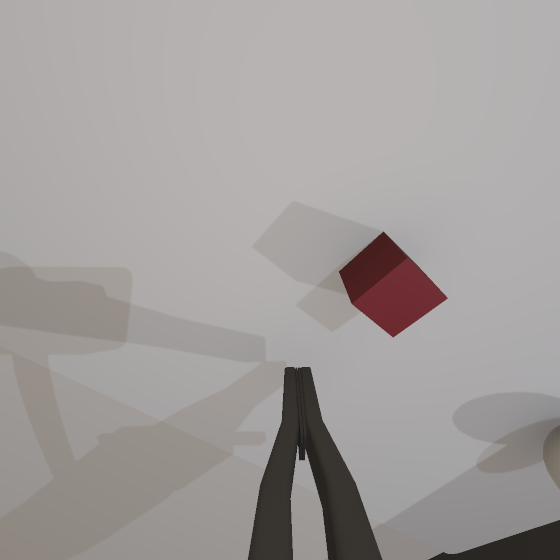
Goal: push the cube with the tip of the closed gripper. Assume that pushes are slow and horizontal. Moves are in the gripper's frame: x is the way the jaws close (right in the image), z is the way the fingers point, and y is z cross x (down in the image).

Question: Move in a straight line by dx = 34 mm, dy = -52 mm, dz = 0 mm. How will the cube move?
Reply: It slides along with almost no turn.
